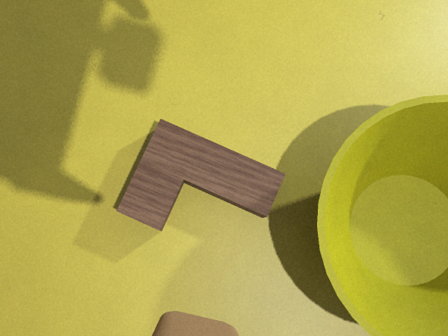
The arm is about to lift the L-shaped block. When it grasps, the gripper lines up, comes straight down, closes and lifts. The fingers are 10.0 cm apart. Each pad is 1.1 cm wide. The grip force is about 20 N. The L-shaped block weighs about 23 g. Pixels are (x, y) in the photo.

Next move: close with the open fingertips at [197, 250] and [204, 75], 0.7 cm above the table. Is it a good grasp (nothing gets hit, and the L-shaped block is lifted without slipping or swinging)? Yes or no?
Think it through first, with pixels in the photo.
Way in: clear.
The fingers overlap it by 0.7 cm from their tips.
Width at the pads: 3.0 cm
Once gripped, the pads press on it about 20° from head-on.
Weight: about 23 g
Center of mass: [194, 177], 0.8 cm horizontally from the middle of where it's gripped
The pads can hold that.
Answer: Yes
